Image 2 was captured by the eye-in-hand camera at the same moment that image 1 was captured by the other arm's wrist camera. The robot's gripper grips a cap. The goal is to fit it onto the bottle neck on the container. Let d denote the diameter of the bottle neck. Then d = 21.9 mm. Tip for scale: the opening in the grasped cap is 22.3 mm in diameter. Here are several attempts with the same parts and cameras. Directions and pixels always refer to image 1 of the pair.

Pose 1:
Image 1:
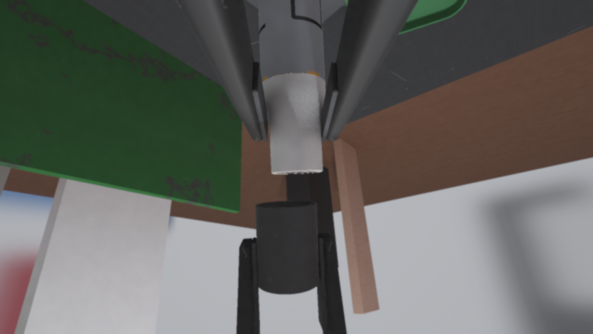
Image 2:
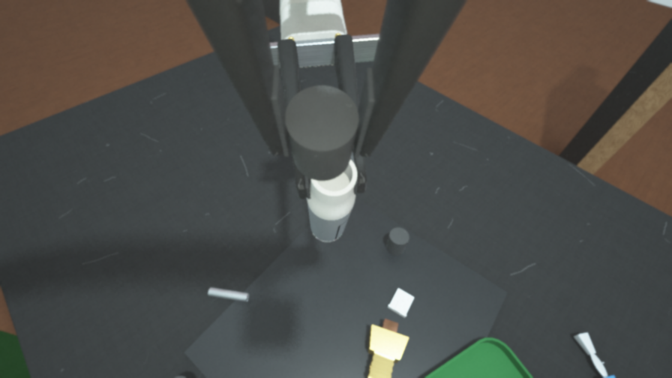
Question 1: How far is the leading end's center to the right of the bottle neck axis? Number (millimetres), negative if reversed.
-5.2

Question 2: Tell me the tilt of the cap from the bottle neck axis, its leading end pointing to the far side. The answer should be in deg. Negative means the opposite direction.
-1

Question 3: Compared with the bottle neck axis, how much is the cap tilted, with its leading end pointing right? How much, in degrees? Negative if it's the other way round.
1

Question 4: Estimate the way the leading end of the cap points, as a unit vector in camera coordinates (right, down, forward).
[-0.03, -1.00, 0.03]

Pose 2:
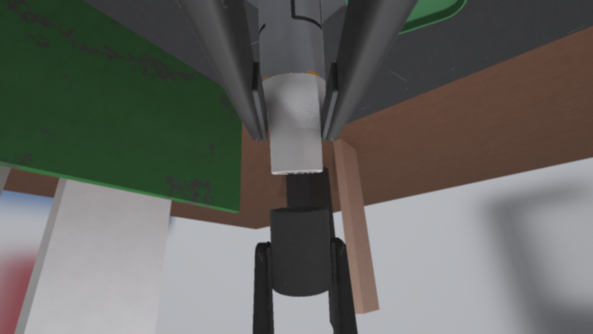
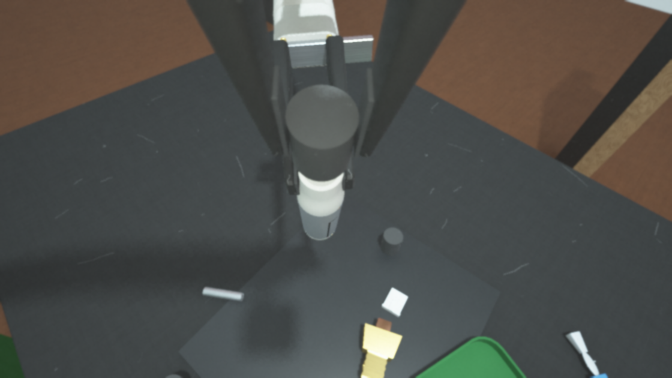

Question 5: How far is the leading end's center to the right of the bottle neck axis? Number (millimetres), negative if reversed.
0.0

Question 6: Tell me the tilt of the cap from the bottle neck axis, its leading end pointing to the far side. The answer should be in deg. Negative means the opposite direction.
0

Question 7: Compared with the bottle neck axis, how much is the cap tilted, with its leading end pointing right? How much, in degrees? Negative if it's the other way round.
0

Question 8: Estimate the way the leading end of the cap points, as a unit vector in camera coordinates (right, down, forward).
[-0.04, -1.00, 0.06]

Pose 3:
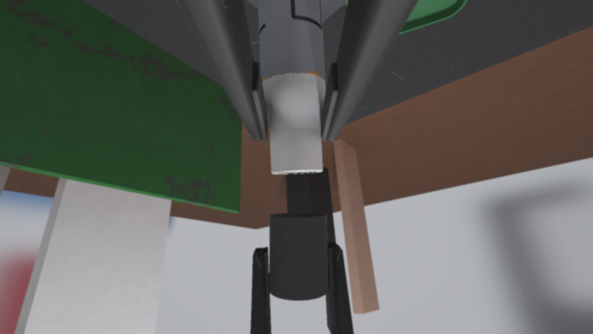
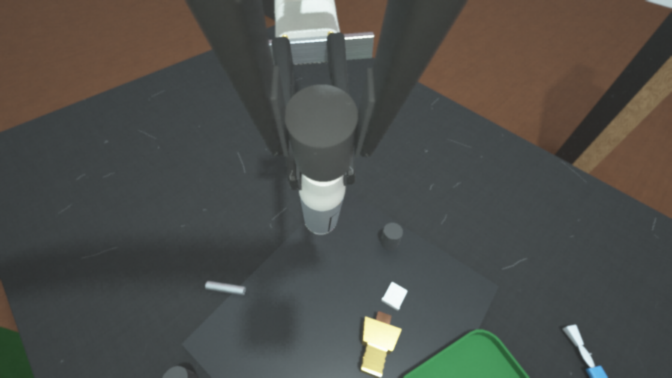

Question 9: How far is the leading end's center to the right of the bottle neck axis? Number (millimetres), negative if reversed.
-0.4

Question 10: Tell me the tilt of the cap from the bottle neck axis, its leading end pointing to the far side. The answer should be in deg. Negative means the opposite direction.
2

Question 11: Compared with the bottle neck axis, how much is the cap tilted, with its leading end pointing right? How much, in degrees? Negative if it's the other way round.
2

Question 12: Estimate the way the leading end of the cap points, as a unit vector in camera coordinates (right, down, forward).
[-0.01, -1.00, 0.09]
